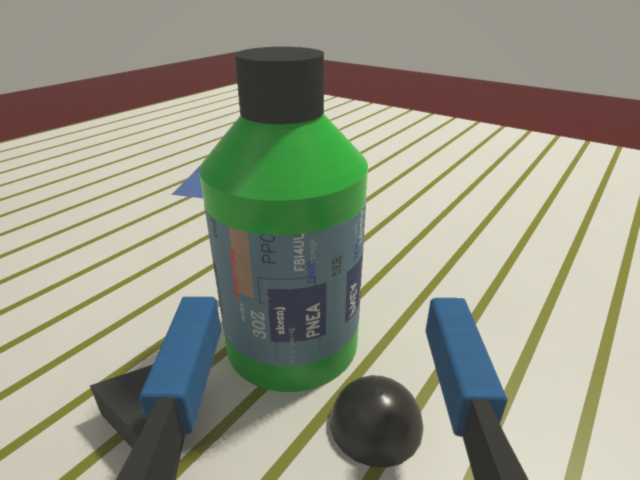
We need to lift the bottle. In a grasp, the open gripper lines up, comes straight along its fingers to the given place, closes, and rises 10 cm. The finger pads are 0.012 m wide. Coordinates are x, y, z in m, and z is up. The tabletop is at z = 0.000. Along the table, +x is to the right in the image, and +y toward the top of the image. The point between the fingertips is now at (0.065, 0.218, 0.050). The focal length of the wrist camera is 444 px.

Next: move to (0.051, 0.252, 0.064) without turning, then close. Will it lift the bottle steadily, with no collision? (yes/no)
yes

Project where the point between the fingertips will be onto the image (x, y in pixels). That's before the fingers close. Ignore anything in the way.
(285, 224)

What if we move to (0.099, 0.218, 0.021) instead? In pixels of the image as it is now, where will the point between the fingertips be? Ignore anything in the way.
(418, 378)

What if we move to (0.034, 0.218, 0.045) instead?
(227, 327)

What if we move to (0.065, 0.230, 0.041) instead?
(322, 312)

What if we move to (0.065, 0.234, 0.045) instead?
(322, 295)

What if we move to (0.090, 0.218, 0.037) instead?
(397, 346)

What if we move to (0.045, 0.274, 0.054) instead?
(274, 219)

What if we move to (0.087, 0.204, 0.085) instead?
(410, 244)
